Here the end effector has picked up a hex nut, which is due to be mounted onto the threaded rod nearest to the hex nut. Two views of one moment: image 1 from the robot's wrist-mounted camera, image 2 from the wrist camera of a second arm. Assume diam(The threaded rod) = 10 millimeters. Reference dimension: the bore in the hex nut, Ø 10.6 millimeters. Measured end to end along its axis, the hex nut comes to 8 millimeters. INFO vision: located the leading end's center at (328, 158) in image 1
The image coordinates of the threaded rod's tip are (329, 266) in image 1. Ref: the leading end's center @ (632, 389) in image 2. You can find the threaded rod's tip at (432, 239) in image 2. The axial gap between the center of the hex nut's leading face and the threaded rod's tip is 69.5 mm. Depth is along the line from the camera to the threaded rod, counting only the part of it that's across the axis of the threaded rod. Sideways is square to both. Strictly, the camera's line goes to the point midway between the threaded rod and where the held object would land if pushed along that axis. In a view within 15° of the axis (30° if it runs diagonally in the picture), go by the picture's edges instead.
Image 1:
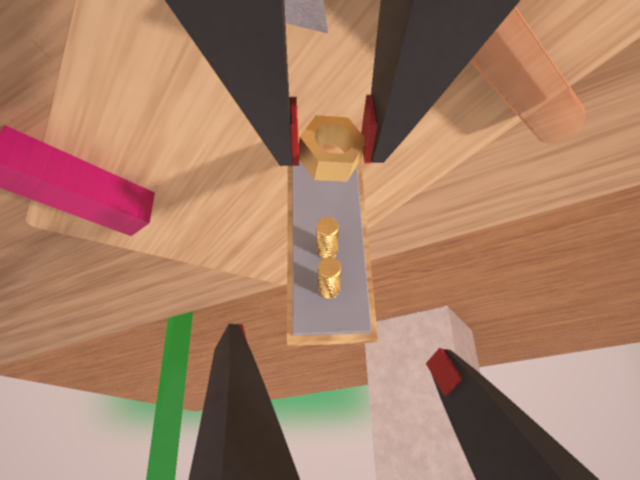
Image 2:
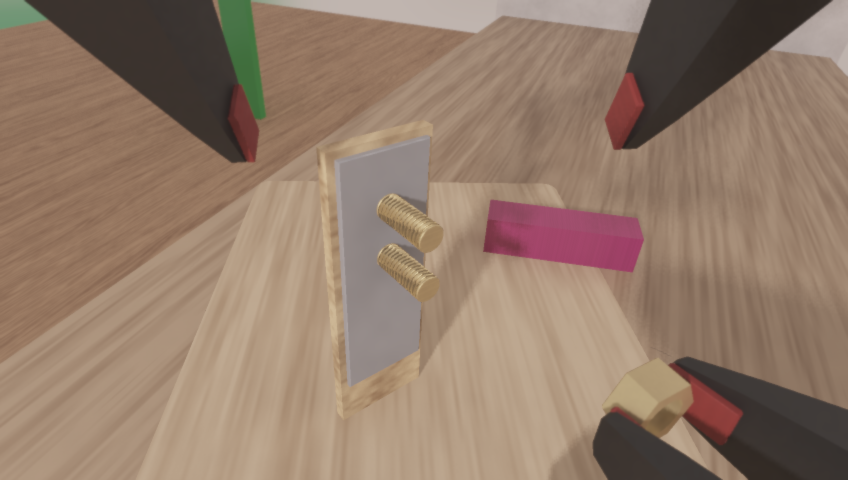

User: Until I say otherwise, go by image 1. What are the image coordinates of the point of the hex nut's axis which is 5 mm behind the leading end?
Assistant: (331, 147)

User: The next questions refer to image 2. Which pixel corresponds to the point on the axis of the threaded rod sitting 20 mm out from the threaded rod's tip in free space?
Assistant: (476, 273)

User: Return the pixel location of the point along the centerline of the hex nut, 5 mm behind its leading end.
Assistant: (650, 406)

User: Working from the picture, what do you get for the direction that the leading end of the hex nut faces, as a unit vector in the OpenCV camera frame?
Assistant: [-0.48, -0.51, 0.72]

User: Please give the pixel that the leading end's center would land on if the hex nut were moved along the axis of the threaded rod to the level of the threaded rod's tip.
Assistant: (433, 239)

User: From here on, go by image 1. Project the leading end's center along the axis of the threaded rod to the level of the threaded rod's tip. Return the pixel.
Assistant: (328, 266)

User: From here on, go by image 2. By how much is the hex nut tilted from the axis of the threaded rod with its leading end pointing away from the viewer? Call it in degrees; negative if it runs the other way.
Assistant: 7

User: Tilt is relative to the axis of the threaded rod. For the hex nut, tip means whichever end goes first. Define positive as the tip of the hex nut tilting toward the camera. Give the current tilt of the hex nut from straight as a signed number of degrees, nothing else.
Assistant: -7

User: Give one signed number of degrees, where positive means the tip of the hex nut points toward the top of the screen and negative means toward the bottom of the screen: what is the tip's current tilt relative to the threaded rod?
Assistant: 7

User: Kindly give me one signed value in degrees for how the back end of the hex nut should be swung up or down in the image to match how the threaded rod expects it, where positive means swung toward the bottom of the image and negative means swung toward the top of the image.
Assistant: -7°
